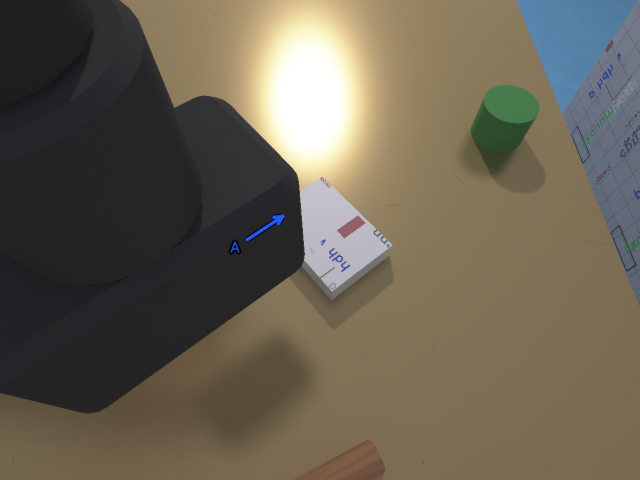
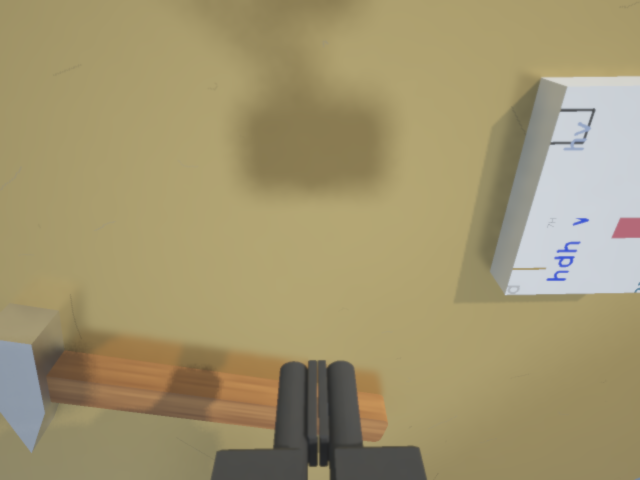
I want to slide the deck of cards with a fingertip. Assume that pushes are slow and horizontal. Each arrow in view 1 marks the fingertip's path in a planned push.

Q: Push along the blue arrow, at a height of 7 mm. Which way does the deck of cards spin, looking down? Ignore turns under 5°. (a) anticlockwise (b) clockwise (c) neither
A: b
